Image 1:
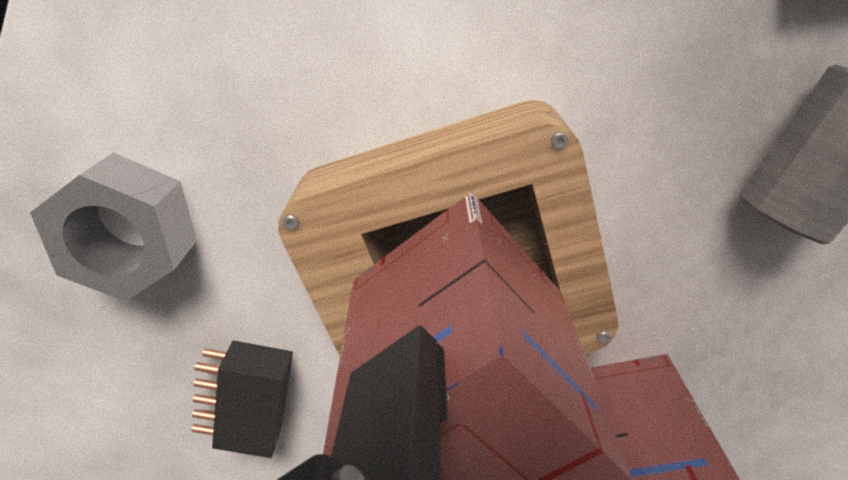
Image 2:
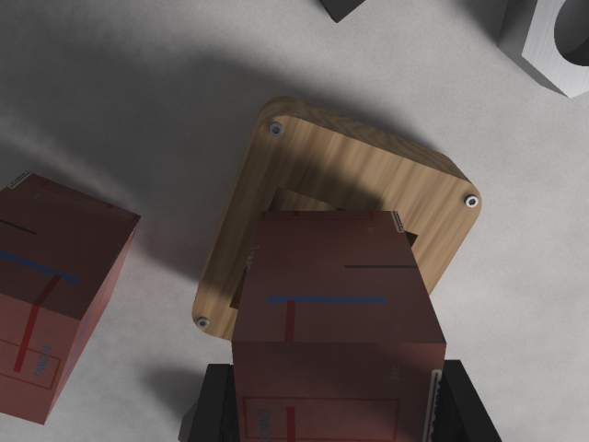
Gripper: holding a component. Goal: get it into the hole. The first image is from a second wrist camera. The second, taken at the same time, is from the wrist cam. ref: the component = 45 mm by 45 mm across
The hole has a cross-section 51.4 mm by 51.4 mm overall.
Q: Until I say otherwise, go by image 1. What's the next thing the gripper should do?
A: Tilt the component's rear end 3° toward the viewer, pivoting on its leading end. Twist it 22° clockwise, as seen from its rear end. Shift the component 3.4 mm to the right. Then slide it straight in.
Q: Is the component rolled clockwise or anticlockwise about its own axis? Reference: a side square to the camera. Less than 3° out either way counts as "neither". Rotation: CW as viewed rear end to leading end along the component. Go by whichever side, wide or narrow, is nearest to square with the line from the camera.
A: Anticlockwise
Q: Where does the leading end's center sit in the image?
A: x=458, y=286
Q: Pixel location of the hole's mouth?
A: x=469, y=282
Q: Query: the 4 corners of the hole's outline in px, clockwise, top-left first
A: x=360, y=234, x=532, y=183, x=569, y=326, x=416, y=364
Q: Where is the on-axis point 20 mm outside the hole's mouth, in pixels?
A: x=473, y=320
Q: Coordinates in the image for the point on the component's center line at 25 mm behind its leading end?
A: x=464, y=341
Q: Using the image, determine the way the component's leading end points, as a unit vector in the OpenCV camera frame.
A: [-0.01, -0.51, 0.86]
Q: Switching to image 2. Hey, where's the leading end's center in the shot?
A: x=326, y=269
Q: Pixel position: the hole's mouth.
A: x=320, y=272
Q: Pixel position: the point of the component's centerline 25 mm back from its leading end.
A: x=329, y=312
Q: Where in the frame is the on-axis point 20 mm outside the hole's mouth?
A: x=324, y=306
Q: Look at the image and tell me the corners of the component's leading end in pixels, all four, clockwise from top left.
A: x=259, y=210, x=397, y=210, x=387, y=322, x=265, y=321
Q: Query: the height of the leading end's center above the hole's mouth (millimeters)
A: 2.5
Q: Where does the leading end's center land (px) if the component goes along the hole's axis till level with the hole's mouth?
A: x=326, y=265
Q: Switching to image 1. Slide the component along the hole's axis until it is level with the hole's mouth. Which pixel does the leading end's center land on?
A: x=458, y=282
